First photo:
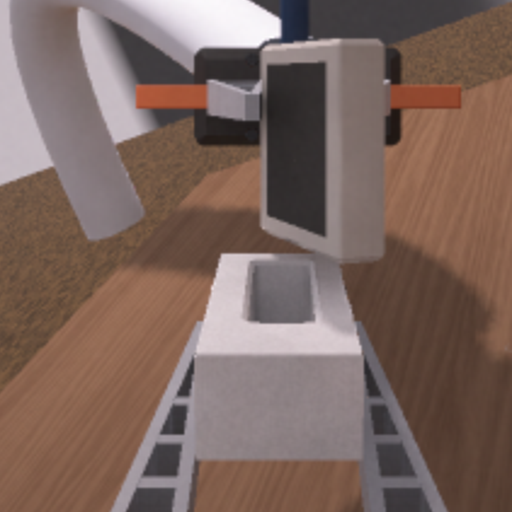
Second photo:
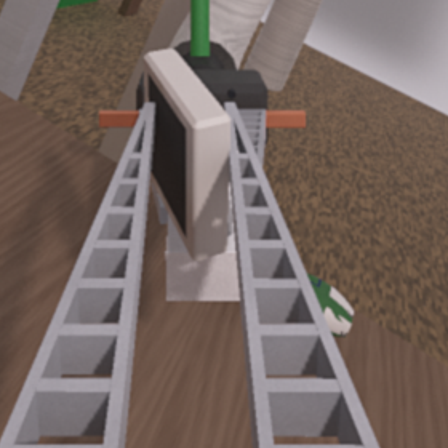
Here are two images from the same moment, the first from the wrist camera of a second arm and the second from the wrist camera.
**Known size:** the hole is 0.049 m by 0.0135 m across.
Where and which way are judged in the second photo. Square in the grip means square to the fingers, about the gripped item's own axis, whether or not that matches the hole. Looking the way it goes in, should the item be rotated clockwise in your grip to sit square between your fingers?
Yes

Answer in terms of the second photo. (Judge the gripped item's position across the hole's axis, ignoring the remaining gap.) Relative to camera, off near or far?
Near

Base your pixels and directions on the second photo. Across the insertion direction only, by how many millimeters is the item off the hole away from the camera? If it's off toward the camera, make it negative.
-18.0 mm

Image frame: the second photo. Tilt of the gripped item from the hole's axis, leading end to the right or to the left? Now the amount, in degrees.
0 deg

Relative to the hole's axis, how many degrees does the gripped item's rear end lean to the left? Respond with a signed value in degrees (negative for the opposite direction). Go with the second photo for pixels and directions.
0

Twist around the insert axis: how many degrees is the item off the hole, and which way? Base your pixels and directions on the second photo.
22°, counterclockwise

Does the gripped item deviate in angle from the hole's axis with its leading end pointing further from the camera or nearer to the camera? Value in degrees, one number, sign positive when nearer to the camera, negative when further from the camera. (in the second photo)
-3

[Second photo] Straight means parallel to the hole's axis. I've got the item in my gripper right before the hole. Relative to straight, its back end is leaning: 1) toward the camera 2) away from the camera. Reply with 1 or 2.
1

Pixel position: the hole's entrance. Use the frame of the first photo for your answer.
(281, 287)

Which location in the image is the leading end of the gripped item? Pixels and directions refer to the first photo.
(317, 245)

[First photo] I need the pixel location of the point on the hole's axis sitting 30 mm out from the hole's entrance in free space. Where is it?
(281, 151)

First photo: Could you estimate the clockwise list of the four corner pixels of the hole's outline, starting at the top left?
(253, 260), (308, 260), (316, 321), (246, 321)

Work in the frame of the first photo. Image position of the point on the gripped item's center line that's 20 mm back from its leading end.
(317, 162)

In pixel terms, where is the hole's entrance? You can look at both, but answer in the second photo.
(207, 188)

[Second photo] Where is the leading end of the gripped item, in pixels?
(183, 209)

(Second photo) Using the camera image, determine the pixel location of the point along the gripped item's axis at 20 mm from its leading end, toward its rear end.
(183, 158)

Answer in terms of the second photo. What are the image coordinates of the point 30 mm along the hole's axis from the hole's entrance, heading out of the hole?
(208, 115)

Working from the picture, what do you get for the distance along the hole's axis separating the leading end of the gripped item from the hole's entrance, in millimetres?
5.2

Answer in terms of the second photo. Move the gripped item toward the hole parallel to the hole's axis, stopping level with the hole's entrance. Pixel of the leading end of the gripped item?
(183, 222)

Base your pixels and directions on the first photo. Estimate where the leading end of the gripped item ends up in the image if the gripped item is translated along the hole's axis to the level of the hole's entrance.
(317, 266)
